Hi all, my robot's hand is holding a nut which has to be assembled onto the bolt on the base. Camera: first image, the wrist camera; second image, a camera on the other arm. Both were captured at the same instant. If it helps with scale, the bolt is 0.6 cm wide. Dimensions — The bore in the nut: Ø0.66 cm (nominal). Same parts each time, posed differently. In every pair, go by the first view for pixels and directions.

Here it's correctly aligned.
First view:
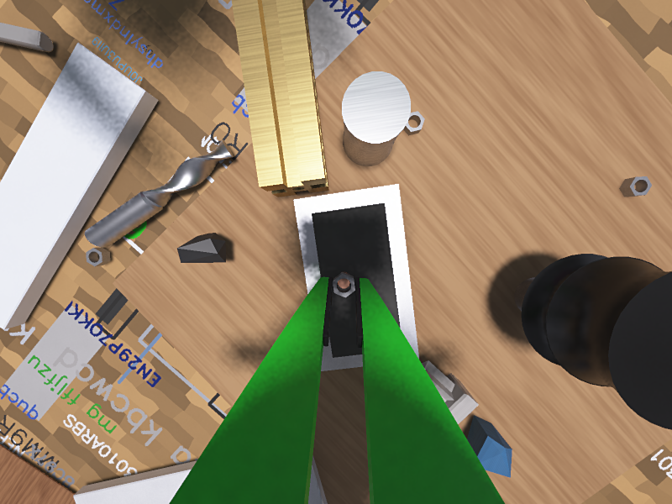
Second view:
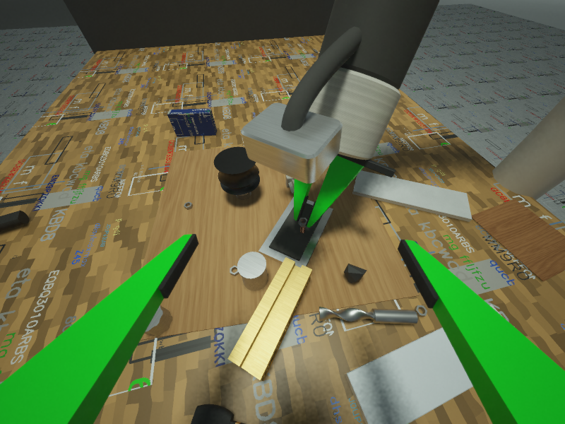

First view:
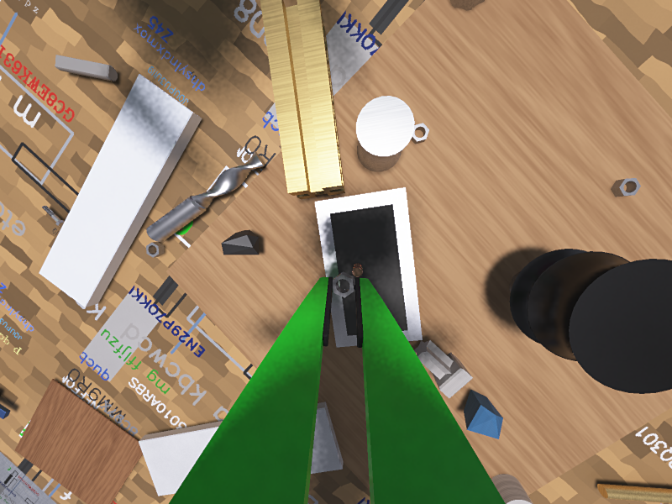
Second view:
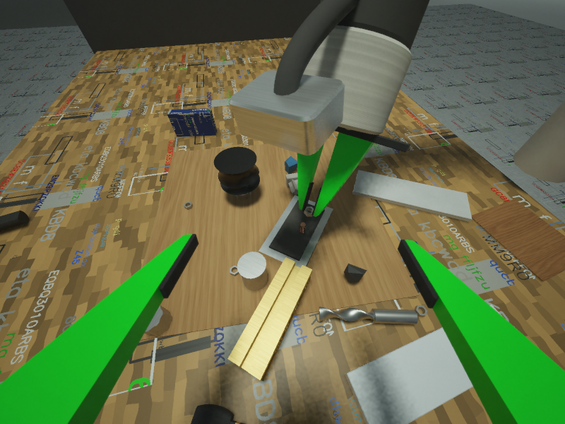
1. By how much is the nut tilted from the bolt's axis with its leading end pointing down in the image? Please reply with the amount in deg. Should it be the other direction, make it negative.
-3.2
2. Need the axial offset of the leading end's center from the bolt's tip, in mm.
24.4 mm

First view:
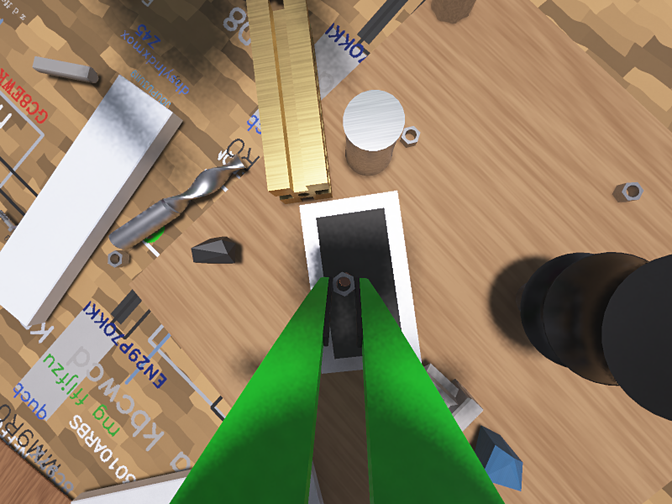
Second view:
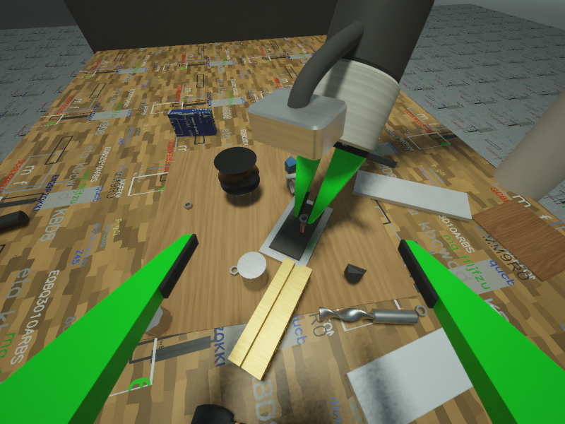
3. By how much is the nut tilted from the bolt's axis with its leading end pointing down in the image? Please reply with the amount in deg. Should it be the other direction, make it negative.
+11.0
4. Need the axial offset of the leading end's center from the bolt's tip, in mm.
6.8 mm

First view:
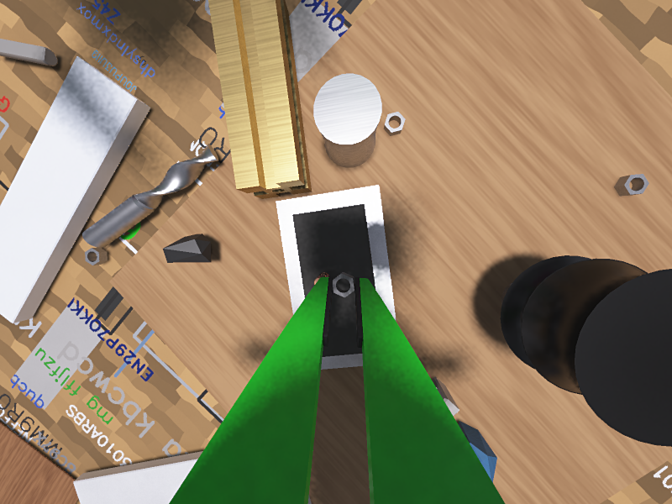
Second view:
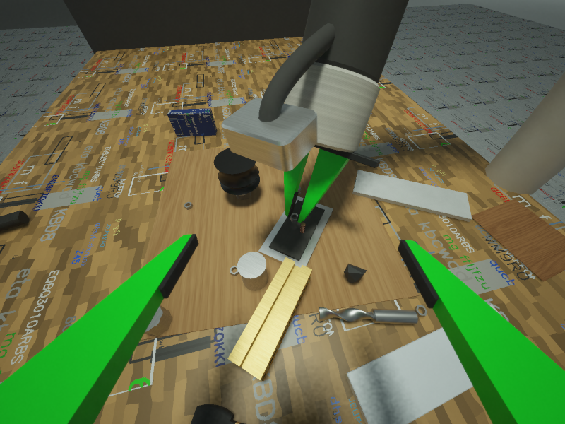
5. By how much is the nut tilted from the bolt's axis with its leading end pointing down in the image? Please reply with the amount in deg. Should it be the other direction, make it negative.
+0.5
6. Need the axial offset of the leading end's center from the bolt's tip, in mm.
1.1 mm
